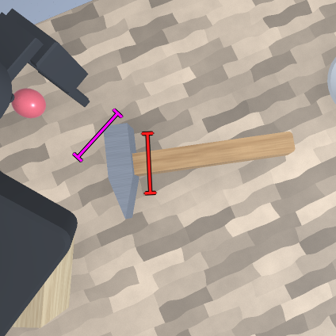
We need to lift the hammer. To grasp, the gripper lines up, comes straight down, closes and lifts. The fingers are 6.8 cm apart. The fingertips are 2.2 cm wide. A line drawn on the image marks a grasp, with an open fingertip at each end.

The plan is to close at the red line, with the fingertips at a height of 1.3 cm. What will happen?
It's held firmly, and lifts cleanly.
